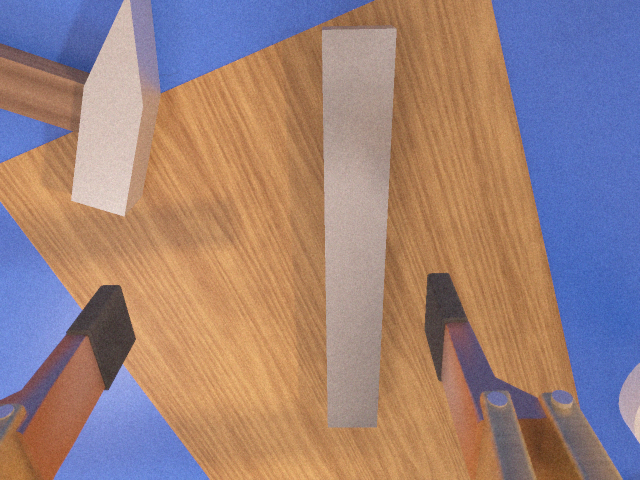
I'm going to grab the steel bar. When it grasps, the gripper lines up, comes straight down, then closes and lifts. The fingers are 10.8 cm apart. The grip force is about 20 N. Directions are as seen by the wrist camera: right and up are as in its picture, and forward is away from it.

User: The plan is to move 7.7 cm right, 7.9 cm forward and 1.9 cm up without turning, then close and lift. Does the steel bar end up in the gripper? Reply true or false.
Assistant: false

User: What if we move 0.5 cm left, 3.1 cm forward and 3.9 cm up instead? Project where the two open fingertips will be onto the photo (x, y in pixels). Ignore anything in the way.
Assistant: (144, 212) and (397, 201)

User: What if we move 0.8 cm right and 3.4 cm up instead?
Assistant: (150, 221) and (447, 209)
